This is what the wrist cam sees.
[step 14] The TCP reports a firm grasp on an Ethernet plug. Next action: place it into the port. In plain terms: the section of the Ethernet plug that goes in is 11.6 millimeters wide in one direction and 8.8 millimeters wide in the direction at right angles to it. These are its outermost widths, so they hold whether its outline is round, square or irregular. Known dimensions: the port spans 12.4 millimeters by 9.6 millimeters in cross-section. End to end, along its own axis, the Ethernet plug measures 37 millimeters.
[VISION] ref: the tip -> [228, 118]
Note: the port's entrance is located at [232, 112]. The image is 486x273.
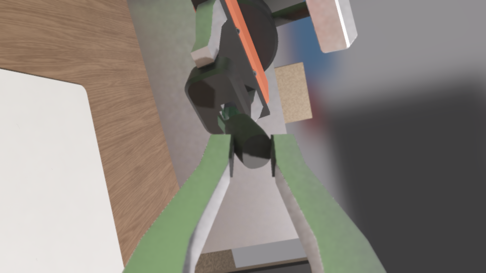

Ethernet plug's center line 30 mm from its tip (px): [250, 144]
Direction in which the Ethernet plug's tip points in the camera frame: [-0.35, -0.41, 0.84]
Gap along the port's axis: 10 mm
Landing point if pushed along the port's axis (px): [229, 108]

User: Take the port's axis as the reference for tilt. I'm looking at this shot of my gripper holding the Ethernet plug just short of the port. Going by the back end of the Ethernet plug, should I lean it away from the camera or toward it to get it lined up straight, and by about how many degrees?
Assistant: Away from the camera, 10°

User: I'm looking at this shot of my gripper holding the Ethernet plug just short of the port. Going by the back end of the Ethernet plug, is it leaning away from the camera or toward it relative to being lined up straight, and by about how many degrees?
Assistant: Toward the camera, 10°

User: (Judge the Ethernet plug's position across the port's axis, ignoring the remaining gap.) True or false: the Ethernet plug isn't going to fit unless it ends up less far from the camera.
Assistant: False

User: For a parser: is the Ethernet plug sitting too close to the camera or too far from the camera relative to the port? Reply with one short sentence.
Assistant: It is too close to the camera.

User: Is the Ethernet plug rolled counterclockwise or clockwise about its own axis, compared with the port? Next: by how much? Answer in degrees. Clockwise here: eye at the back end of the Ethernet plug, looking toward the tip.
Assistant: Clockwise, 21°
